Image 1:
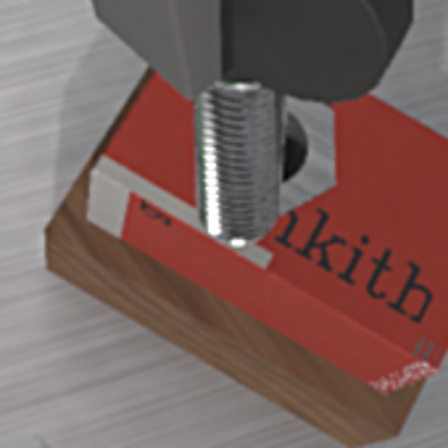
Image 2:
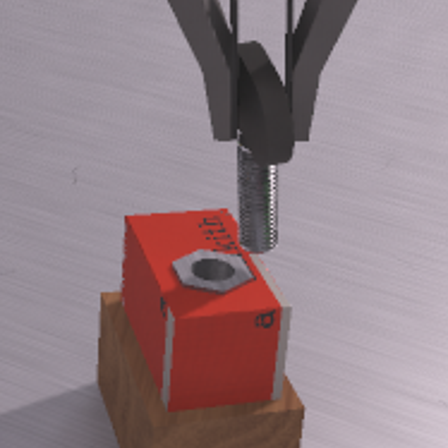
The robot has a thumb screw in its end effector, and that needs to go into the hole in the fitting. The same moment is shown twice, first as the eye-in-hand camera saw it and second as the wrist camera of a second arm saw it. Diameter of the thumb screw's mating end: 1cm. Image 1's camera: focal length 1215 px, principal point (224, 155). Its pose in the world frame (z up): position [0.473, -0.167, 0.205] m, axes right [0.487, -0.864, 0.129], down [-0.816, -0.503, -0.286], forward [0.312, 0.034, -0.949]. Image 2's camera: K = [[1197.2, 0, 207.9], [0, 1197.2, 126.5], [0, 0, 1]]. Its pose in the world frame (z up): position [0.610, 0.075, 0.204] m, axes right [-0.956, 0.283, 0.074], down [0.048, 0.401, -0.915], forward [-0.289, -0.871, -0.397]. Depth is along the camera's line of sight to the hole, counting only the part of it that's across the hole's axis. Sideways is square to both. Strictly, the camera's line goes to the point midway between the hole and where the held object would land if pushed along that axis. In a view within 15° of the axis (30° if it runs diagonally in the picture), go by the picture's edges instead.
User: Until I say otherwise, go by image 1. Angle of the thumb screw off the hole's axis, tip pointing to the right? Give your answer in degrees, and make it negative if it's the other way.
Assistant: 14

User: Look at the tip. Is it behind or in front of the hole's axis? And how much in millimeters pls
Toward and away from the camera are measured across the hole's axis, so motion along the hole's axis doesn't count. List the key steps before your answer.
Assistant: Image 1: tip at (237, 210), hole at (266, 144)
Image 2: tip at (258, 240), hole at (212, 269)
Let g be the gap along the axis, d the offset away from image 1's camera, and s the offset to the right in image 1
s ≈ 0.9 mm
In image 1 it looks -8.7 mm out along the axis: 0.34 g + 0.94 d - 0.01 s = -8.7
In image 2 it looks 8.0 mm out along the axis: 0.86 g - 0.17 d + 0.47 s = 8.0
Solving: g = 6.5 mm, d = -11.6 mm
Answer: in front, 11.6 mm

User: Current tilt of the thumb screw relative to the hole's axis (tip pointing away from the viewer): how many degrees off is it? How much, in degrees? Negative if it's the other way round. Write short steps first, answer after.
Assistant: Tip at (237, 210)
30 mm back along its center line: (240, 62)
If it were straight, that would be at (281, 135)
The difference has a component of 48.9 px away from the viewer
At about 9.43 px/mm, that's 48.9 / 9.43 = 5.2 mm
Its top leans asin(5.2 / 30) = 10° that way, so its tip points toward the viewer
Answer: -10
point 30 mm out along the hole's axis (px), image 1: (313, 60)
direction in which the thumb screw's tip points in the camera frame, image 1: [0.00, 0.53, 0.85]
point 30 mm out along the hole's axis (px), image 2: (222, 158)
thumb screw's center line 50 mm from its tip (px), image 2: (258, 77)
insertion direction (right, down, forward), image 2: [-0.07, 0.91, 0.40]
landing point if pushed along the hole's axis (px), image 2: (255, 263)
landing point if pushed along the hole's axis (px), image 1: (230, 223)

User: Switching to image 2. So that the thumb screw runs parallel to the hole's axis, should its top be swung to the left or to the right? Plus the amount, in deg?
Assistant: right, 4 degrees

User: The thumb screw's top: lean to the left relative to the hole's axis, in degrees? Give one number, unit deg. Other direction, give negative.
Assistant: 4
